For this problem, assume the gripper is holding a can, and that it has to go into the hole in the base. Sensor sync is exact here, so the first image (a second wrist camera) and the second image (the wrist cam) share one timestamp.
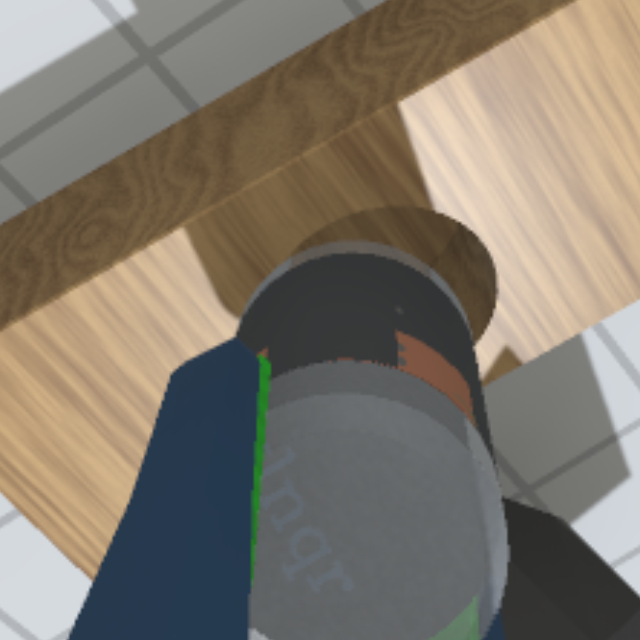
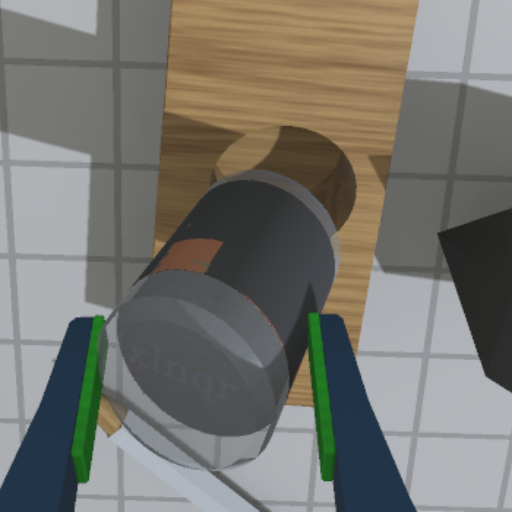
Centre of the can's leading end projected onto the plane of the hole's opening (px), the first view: (345, 307)
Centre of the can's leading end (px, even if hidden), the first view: (354, 350)
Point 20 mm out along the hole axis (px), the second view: (291, 265)
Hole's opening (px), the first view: (383, 303)
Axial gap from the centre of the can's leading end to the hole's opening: 7 mm
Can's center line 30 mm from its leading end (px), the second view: (203, 347)
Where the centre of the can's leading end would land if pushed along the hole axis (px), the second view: (268, 208)

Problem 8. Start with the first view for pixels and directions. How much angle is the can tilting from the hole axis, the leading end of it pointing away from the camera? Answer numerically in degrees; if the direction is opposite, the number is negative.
+21

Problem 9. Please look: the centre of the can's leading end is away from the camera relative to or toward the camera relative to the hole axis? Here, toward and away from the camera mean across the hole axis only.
Toward

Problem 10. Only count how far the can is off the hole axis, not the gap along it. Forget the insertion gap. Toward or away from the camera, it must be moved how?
Away from the camera
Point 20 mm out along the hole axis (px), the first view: (418, 441)
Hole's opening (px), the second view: (282, 191)

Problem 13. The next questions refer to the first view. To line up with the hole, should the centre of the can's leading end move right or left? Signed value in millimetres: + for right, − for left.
+4
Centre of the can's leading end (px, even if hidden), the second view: (270, 232)

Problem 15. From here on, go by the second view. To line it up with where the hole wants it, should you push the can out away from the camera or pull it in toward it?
Pull in

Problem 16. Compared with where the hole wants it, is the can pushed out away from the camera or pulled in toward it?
Pushed out
